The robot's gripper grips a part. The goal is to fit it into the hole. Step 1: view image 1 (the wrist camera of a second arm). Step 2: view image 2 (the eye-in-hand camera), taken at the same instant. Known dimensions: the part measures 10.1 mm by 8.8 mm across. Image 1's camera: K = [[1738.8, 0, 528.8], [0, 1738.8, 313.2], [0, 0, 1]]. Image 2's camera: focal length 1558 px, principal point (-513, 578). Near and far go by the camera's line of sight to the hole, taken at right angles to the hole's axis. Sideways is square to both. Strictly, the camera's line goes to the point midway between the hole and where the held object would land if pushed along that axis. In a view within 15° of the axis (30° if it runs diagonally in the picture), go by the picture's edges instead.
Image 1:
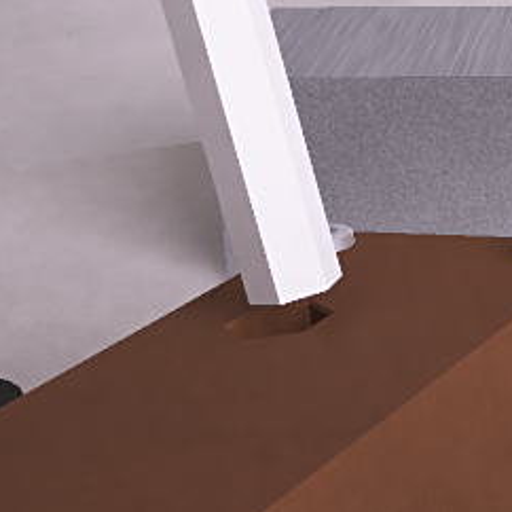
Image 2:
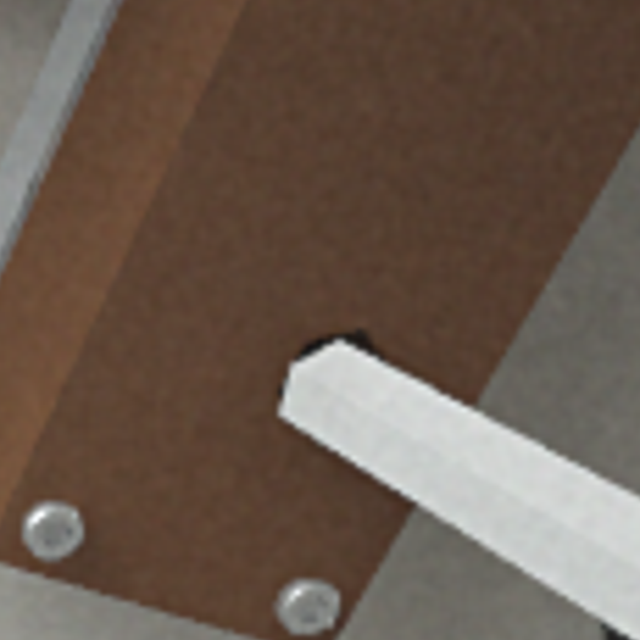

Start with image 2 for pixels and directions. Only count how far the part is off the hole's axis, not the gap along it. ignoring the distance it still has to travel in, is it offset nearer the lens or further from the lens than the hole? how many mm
nearer the lens, 2.3 mm

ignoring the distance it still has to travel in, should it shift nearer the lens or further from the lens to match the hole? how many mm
further from the lens, 2.3 mm

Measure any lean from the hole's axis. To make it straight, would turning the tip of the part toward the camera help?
No

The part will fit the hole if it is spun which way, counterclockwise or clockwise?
clockwise
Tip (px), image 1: (296, 289)
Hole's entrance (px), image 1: (278, 319)
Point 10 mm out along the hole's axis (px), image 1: (262, 228)
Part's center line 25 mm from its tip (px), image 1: (229, 55)
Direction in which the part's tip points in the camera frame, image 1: [0.23, 0.94, 0.26]
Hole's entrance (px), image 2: (337, 382)
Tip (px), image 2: (327, 389)
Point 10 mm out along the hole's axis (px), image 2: (387, 412)
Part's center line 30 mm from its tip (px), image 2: (540, 512)
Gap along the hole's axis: 0.0032 m
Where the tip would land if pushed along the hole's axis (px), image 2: (312, 380)
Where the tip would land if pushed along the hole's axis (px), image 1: (301, 318)

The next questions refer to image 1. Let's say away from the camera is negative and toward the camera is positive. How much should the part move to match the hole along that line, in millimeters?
-1.1 mm

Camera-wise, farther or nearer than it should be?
Nearer
